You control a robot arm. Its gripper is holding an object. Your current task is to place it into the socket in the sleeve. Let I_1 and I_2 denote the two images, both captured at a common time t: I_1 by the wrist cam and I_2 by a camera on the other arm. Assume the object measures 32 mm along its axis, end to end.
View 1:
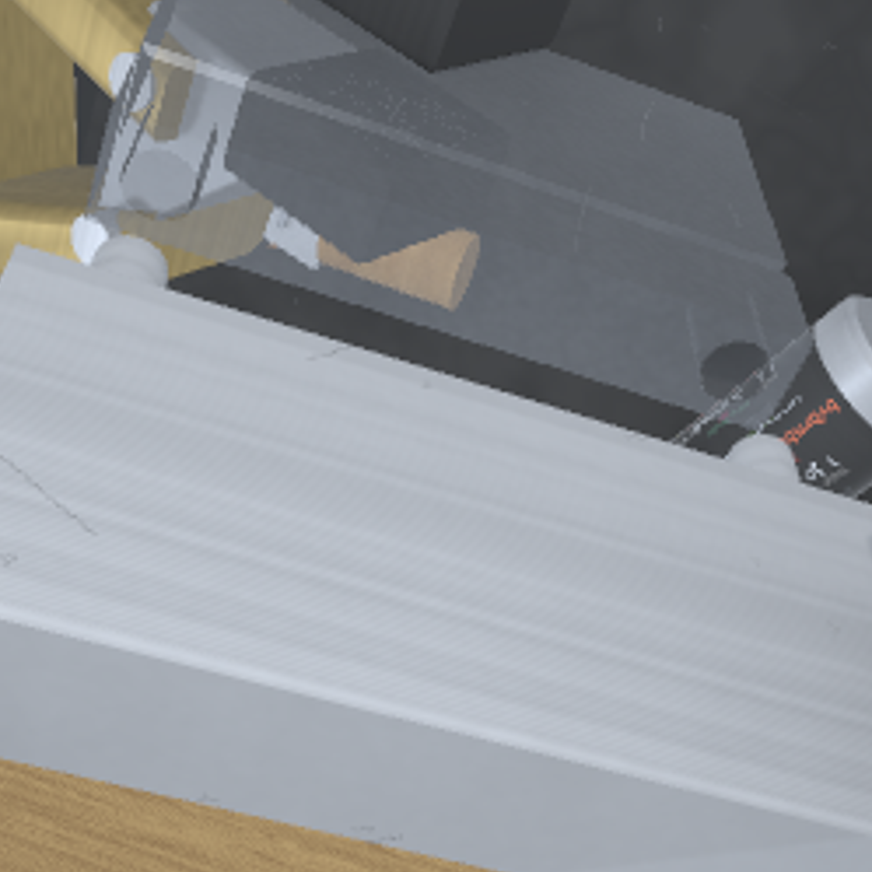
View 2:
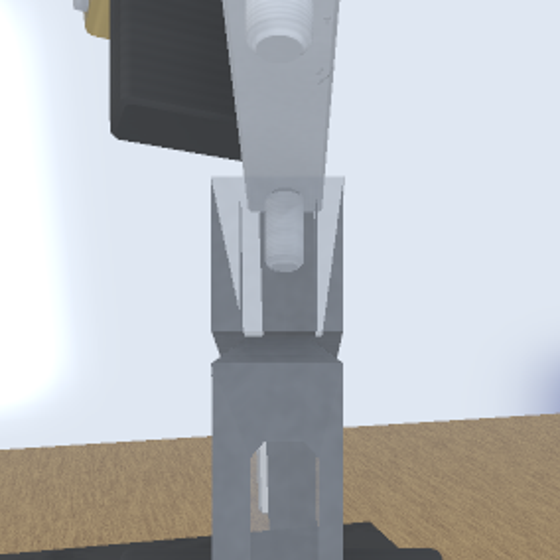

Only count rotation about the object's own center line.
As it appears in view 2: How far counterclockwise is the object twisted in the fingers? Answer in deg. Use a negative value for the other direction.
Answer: 21
